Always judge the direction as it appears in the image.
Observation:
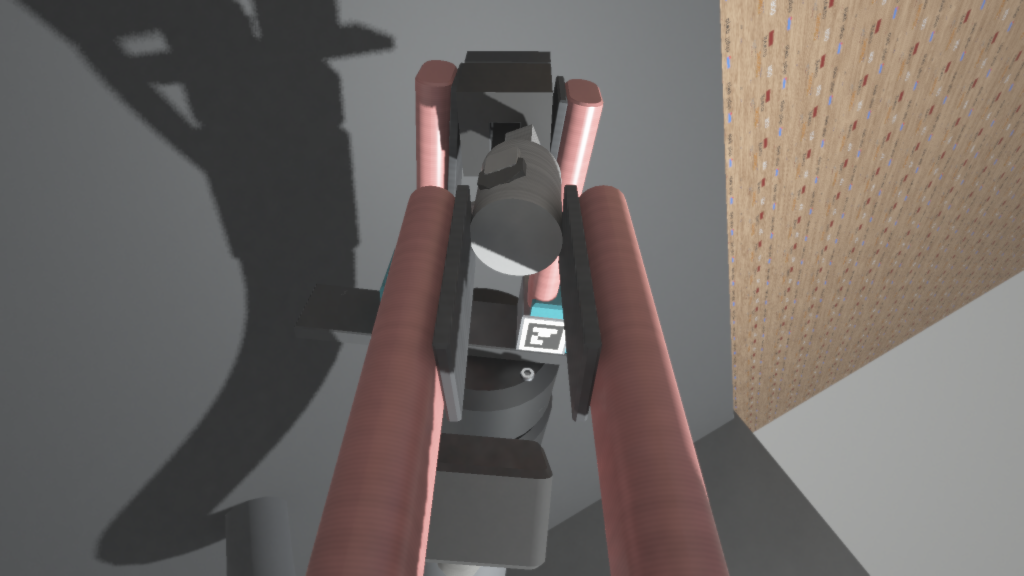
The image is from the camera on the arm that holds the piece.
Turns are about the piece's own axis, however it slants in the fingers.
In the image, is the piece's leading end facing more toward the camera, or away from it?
away
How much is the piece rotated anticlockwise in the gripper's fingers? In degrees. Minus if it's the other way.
22
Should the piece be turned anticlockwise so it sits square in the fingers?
no
